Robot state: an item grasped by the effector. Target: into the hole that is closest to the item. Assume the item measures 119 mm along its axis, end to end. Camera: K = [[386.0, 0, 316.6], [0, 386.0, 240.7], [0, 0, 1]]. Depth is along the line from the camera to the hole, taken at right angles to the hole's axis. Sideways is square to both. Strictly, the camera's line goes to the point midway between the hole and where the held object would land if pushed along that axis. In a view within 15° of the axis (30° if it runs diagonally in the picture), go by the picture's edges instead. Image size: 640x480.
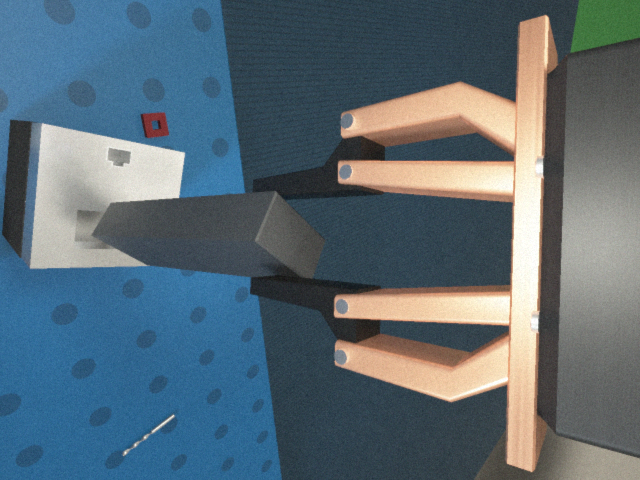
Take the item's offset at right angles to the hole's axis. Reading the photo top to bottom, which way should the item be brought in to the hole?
Toward the bottom
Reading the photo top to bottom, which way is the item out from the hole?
Toward the top
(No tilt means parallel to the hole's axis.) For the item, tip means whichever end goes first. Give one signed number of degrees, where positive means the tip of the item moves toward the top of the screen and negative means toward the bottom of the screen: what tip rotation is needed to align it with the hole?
13
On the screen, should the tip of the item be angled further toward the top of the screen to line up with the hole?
Yes
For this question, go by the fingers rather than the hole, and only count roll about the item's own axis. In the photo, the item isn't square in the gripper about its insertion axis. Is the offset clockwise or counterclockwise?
Clockwise
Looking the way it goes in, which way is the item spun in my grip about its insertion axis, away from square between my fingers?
Clockwise
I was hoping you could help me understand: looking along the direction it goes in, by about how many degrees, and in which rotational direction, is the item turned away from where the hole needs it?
28° clockwise
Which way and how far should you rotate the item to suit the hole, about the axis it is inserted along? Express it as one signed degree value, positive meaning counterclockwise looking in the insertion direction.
+28°
